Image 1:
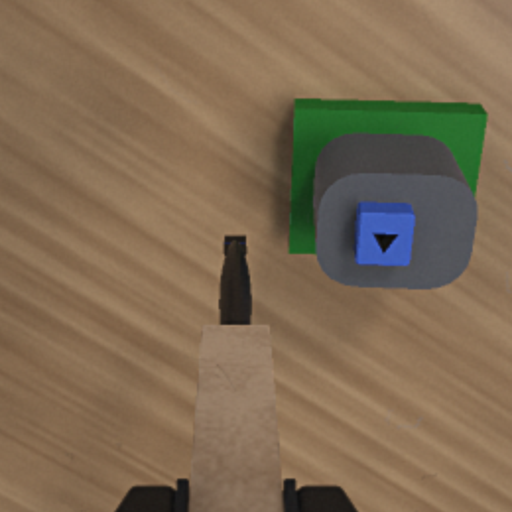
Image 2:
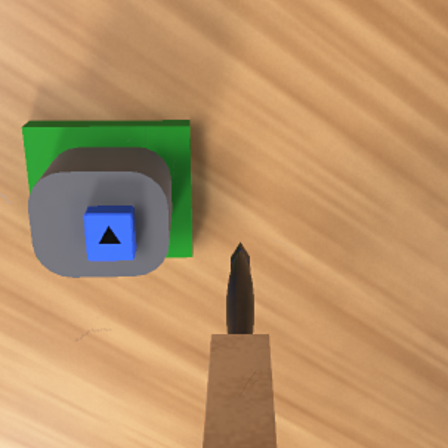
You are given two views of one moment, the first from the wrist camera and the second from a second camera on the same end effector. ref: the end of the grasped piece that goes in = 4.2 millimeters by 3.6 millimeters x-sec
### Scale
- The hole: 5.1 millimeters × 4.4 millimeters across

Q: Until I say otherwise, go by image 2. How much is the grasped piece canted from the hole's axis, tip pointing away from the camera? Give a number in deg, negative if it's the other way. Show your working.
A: If it were straight, the grasped piece would be seen about 23° from end-on
It's seen about 26° from end-on
Its back end leans 26 - 23 = 3° farther from the camera, so its tip points closer to the camera
=> -3
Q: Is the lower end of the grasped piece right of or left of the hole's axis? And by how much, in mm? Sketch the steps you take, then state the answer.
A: Tip at (240,251), hole at (109,237)
Gap along the axis ≈ 5.5 mm
Pushed straight in, it lands at (238,241)
Its miss has a component of 129.4 px right
Scale that way ≈ 4.49 px/mm
Offset = 129.4 / 4.49 = 28.8 mm
=> right, 28.8 mm
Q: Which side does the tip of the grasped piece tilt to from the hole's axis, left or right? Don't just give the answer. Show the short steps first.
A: Tip at (240,251)
50 mm back along its center line: (240,397)
If it were straight, that would be at (262,379)
The difference has a component of 20.1 px left
At about 6.63 px/mm, that's 20.1 / 6.63 = 3.0 mm
Its back end leans asin(3.0 / 50) = 3° that way, so its tip points right
=> right
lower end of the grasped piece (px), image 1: (235,241)
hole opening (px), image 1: (385,240)
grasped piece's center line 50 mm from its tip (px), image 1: (235,396)
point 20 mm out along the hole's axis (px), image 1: (397,294)
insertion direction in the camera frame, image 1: [0.07, -0.43, 0.90]
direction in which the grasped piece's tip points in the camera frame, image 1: [0.00, -0.37, 0.93]
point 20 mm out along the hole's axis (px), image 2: (97,275)
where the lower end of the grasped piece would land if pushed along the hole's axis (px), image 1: (237,228)
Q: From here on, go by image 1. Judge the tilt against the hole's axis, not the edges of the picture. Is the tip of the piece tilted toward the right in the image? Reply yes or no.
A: no
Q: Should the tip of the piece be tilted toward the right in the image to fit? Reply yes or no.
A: yes
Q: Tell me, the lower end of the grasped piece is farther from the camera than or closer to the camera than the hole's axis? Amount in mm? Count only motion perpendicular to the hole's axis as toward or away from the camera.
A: closer, 4.1 mm
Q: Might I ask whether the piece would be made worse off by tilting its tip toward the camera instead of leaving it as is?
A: No
